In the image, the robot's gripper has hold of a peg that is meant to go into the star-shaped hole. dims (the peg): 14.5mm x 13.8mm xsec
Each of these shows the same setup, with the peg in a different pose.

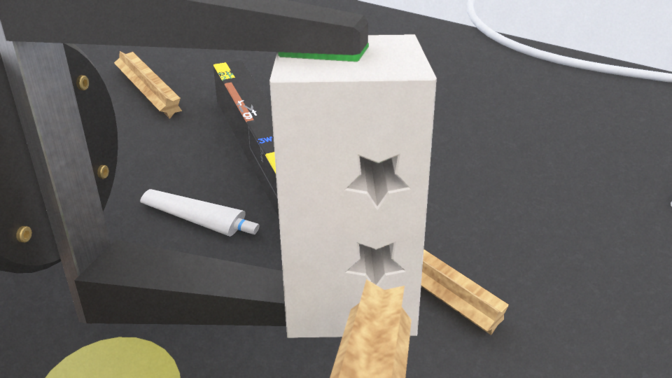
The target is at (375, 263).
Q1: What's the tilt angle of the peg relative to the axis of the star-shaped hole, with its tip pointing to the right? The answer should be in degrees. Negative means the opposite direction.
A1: +9
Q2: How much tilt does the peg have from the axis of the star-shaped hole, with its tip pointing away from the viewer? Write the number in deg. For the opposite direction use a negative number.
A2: +12
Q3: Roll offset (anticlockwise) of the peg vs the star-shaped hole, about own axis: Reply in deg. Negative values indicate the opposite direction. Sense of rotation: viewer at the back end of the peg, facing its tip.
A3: -5

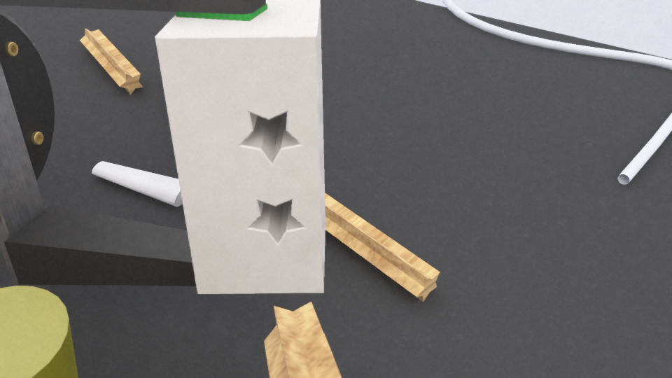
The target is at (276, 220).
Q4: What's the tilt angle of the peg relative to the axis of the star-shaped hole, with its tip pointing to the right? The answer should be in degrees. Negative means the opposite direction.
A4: -8
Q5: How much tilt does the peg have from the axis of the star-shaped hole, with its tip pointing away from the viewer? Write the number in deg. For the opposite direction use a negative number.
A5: +20
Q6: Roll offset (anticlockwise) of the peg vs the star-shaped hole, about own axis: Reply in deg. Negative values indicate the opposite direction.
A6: 0

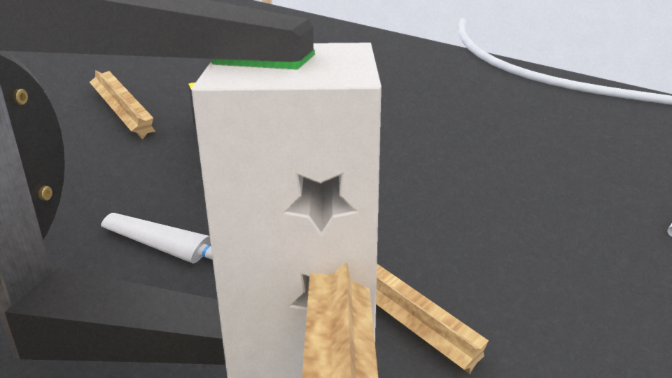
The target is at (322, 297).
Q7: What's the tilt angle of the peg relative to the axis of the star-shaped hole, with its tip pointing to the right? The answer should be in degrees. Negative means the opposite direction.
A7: 0
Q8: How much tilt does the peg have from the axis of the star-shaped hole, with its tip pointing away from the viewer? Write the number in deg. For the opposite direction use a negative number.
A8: +4
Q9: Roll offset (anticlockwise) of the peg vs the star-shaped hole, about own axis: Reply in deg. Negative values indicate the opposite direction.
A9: +18

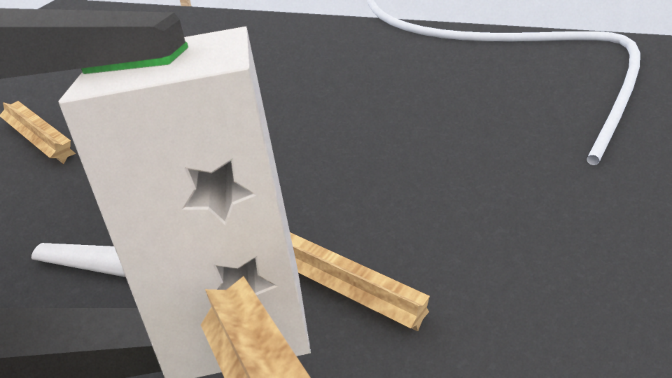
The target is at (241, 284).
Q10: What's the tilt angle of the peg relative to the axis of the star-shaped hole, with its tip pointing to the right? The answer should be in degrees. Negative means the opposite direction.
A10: -16
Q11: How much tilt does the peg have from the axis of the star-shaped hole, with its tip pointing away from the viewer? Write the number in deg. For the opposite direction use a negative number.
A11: +7
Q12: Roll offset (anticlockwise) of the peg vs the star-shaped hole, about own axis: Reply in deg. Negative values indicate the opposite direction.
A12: -3

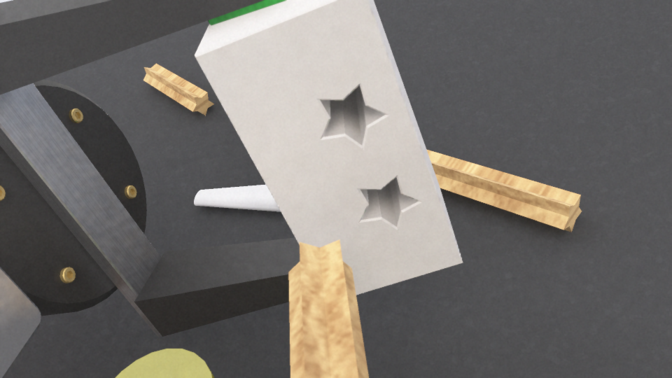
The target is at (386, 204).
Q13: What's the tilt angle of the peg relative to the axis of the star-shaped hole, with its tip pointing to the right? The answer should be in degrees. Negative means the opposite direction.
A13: -3
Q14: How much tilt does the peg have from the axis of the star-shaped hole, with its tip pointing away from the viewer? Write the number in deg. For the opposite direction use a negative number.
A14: +1
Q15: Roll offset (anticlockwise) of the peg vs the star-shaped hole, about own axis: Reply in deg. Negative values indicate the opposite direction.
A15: -21
